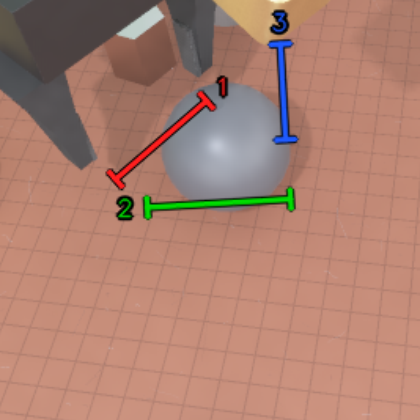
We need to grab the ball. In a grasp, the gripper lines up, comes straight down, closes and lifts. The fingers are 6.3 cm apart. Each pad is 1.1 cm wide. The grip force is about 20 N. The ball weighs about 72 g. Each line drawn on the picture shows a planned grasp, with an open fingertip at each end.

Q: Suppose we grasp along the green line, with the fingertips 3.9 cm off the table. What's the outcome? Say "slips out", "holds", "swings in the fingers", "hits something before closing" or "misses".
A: misses
